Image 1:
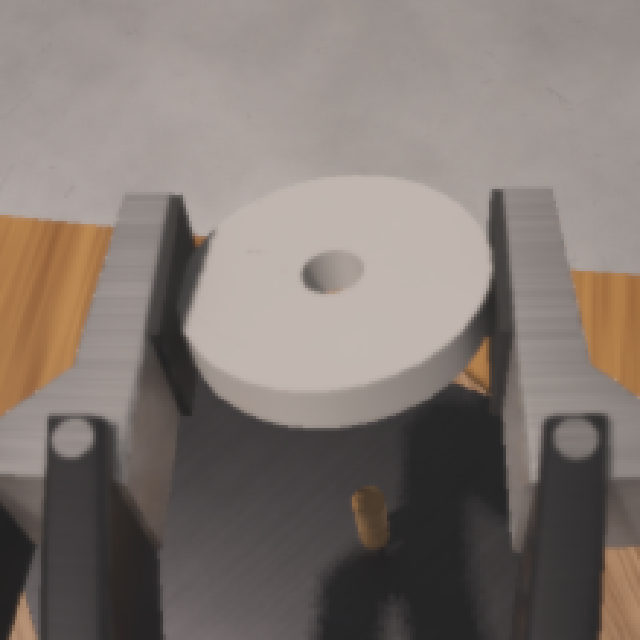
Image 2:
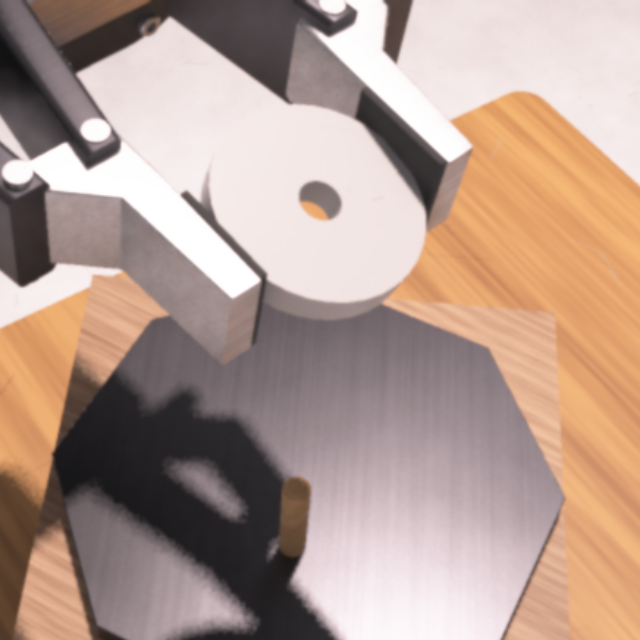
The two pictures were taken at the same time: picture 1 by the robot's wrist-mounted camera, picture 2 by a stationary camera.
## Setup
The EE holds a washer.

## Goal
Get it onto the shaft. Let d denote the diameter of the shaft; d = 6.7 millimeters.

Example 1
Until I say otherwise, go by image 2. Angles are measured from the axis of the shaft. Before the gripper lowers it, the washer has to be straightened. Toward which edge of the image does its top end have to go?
Left
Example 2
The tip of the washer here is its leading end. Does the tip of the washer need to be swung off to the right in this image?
Yes.
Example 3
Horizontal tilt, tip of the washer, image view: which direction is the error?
Left
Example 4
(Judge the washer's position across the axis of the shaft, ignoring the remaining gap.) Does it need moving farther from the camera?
No.
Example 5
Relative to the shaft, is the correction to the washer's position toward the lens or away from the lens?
Toward the lens
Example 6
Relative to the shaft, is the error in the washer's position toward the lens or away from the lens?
Away from the lens
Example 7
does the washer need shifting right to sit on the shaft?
yes
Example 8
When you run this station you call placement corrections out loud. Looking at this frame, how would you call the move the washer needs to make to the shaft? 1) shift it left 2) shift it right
2
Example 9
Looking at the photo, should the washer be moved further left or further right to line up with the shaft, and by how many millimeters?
Further right, 1.6 mm
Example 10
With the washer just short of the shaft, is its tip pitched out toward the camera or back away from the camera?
Back away from the camera
